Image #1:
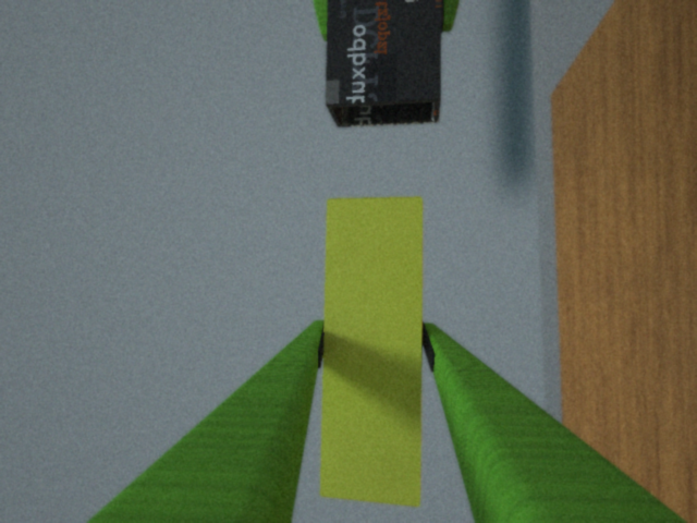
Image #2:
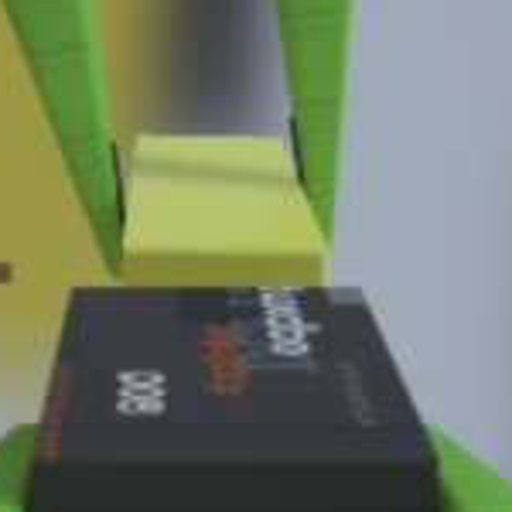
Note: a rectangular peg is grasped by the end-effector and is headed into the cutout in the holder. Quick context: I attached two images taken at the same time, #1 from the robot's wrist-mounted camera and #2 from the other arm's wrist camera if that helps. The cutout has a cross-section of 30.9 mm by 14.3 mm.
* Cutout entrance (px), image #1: (384, 114)
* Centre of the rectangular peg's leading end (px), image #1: (376, 201)
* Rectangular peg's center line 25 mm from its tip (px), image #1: (375, 277)
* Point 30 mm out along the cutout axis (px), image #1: (383, 204)
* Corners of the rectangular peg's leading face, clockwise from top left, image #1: (329, 198), (420, 196), (421, 204), (337, 205)
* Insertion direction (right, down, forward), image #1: [0.02, -1.00, 0.08]
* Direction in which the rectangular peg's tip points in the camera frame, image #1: [0.02, -1.00, 0.08]
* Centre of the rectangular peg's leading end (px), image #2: (224, 292)
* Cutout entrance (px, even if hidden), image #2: (215, 358)
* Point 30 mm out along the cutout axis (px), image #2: (208, 290)
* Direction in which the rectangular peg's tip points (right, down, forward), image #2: [0.00, 0.23, -0.97]
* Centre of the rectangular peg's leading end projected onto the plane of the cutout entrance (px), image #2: (233, 358)
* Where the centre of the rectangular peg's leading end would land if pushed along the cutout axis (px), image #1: (377, 115)

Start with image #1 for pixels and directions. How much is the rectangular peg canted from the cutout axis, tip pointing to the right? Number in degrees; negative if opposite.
0.0

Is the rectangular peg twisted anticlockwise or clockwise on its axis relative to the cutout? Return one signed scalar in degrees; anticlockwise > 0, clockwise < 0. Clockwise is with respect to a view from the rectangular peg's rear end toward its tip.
0.9

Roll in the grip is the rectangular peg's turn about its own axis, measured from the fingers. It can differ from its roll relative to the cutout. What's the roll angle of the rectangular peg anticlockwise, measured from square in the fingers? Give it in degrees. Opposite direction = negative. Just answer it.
9.4

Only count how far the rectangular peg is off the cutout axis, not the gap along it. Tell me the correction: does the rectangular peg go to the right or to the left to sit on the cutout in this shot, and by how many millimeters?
To the right, 2.3 millimeters

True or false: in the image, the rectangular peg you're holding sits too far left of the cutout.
True

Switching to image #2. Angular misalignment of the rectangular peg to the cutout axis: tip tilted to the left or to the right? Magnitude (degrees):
0.0°
